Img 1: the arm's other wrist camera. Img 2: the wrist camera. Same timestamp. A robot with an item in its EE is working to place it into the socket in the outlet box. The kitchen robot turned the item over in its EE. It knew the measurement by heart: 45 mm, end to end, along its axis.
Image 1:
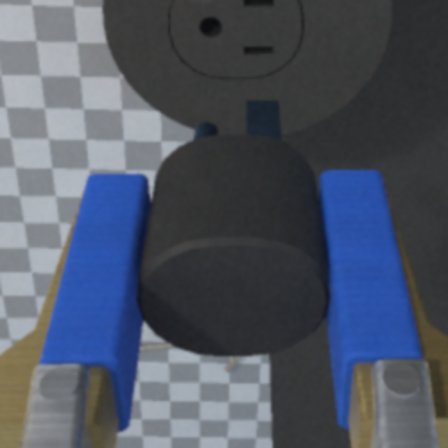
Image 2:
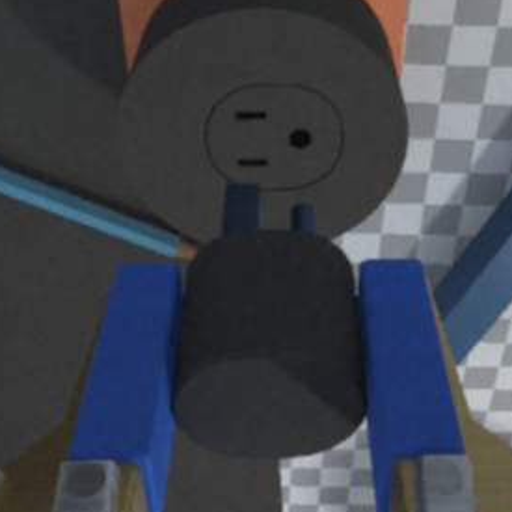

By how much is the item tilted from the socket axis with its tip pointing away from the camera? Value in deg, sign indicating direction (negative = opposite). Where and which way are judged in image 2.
-2
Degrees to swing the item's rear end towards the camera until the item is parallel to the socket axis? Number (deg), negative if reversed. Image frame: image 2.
2
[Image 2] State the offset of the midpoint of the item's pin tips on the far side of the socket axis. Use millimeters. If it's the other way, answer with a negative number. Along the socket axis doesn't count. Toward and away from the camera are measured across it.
-5.1
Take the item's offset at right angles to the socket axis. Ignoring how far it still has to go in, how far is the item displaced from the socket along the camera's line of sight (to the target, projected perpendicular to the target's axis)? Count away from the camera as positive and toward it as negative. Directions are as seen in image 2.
-5.1 mm
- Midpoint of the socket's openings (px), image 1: (236, 26)
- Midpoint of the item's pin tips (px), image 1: (236, 130)
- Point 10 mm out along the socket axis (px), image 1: (235, 48)
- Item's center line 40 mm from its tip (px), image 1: (233, 281)
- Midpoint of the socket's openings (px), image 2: (274, 139)
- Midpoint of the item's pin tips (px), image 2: (271, 211)
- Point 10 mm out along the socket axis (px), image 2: (274, 164)
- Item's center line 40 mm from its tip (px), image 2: (269, 385)
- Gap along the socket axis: 32.9 mm
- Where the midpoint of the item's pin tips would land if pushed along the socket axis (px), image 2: (272, 119)
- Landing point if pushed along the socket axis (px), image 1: (237, 46)
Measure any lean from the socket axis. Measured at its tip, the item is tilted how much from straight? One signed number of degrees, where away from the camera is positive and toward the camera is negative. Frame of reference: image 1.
+2°
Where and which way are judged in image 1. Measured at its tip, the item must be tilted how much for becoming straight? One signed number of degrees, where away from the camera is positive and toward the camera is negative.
-2°
